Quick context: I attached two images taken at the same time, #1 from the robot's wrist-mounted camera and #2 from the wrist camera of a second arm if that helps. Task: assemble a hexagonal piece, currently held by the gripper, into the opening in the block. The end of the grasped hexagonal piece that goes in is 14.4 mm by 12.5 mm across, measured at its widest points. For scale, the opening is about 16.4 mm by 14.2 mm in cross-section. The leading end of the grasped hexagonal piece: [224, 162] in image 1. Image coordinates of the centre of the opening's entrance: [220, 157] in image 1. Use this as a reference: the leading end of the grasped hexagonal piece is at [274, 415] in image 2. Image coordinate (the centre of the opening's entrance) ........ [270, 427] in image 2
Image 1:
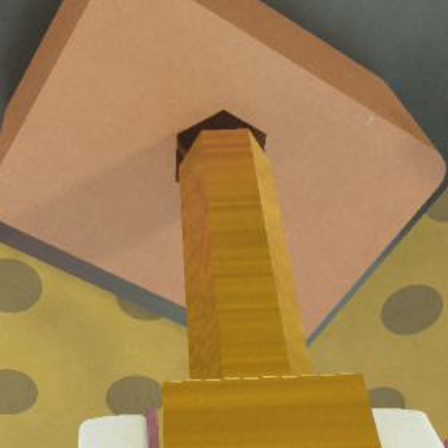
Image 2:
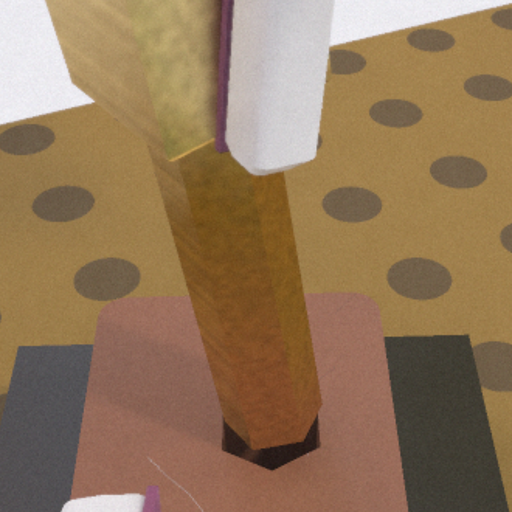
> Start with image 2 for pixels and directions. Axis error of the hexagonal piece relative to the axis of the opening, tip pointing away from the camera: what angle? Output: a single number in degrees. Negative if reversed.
1
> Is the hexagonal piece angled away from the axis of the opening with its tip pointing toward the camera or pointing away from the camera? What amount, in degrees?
Away, 1°
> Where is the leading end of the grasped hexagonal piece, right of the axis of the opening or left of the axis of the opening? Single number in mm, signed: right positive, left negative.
0.6
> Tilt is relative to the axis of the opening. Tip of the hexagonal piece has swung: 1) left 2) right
2
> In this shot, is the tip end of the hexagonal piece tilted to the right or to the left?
It's tilted to the right.
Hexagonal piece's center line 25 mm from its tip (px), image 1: [236, 262]
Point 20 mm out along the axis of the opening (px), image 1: [236, 219]
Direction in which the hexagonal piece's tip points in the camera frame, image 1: [-0.02, -0.67, 0.74]
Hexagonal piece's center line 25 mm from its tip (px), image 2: [246, 290]
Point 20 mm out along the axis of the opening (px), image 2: [267, 328]
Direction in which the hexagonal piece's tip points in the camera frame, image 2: [0.09, 0.68, 0.72]
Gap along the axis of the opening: 2.6 mm
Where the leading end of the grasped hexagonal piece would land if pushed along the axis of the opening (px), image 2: [274, 427]
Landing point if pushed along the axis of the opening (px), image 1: [222, 155]
